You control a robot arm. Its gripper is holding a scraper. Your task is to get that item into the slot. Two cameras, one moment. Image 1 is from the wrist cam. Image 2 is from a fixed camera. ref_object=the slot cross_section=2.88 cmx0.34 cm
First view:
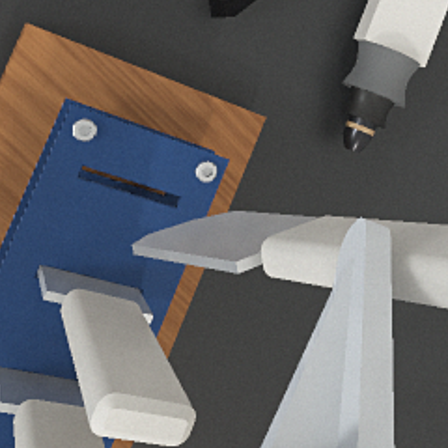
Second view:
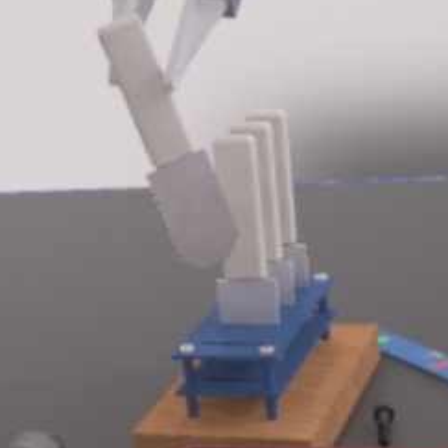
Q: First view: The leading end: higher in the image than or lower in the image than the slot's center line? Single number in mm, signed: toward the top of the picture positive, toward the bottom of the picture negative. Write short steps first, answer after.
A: Leading end at x=171, y=229, slot at x=131, y=187
Gap along the axis ≈ 37.1 mm
Pushed straight in, it lands at x=144, y=198
Its miss has a component of 12.4 px toward the bottom of the picture
Scale that way ≈ 3.4 px/mm
Offset = 12.4 / 3.4 = 3.6 mm
Answer: -3.6
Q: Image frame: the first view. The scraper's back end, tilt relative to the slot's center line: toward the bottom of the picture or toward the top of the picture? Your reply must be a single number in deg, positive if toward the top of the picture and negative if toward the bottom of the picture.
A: 8
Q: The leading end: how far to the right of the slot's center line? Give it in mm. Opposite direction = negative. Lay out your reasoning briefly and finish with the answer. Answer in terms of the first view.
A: Leading end at x=171, y=229, slot at x=131, y=187
Gap along the axis ≈ 37.1 mm
Pushed straight in, it lands at x=144, y=198
Its miss has a component of 12.5 px to the right
Scale that way ≈ 3.68 px/mm
Offset = 12.5 / 3.68 = 3.4 mm
Answer: 3.4
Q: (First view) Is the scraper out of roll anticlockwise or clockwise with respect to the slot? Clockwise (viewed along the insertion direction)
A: anticlockwise
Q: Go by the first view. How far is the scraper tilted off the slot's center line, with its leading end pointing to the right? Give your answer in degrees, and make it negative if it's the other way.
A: -17
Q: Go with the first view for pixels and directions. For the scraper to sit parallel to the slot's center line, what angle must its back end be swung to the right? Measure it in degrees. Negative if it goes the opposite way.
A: -17
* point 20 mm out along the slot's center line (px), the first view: x=143, y=202
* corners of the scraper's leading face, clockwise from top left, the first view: x=147, y=234, x=193, y=219, x=194, y=224, x=148, y=239
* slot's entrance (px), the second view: x=233, y=343
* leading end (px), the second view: x=216, y=262
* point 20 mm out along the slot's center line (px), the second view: x=229, y=300
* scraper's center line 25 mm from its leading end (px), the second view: x=196, y=213
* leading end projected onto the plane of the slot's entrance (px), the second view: x=224, y=341
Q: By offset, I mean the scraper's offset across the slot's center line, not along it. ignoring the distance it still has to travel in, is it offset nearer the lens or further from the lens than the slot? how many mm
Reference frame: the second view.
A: further from the lens, 3.2 mm
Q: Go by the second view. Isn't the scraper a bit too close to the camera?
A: No
